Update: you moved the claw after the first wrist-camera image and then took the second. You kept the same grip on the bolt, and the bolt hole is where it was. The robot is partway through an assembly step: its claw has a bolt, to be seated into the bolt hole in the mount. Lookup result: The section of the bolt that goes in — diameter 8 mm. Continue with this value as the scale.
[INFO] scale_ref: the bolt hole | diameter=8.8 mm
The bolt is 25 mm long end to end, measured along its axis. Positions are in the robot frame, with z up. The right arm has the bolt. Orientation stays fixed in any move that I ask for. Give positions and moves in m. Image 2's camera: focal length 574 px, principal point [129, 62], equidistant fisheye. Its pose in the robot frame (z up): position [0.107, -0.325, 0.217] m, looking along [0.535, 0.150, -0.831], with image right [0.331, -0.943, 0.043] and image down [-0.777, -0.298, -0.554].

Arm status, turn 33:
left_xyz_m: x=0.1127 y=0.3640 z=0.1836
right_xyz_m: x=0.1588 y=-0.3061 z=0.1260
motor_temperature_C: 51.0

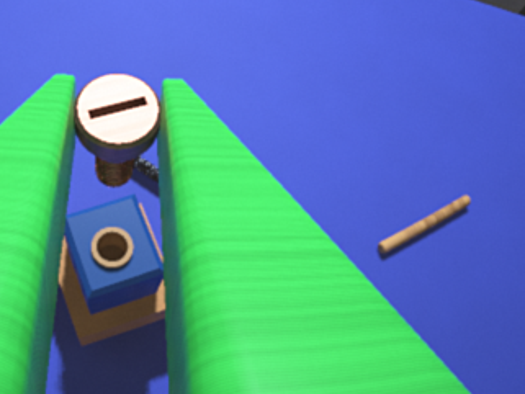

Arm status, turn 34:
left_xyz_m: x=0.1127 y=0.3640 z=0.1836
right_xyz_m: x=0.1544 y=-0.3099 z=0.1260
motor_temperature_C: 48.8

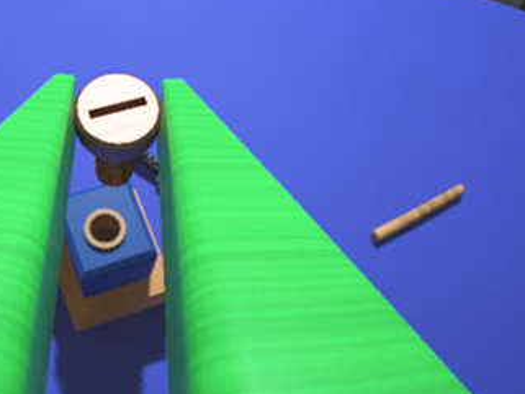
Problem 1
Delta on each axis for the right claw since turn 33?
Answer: x=-0.0044 y=-0.0038 z=0.0000

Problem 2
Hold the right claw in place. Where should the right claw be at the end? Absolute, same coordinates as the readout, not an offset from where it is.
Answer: x=0.1544 y=-0.3099 z=0.1260
